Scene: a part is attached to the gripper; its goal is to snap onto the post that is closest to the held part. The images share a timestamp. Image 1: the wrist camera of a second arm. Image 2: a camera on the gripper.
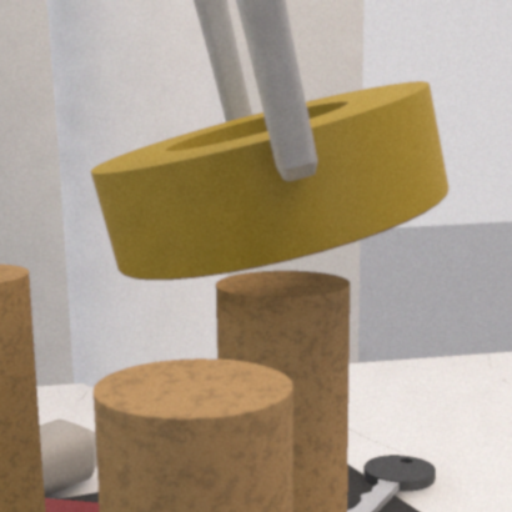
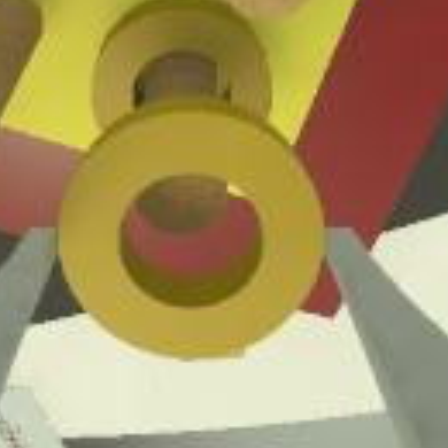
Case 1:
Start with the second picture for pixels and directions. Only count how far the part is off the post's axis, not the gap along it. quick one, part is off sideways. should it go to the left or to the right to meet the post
to the left
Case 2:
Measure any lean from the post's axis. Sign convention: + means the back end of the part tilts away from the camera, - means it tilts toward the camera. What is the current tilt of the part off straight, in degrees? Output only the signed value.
-13
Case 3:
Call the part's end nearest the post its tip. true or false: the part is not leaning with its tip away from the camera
false
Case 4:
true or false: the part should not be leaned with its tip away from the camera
true
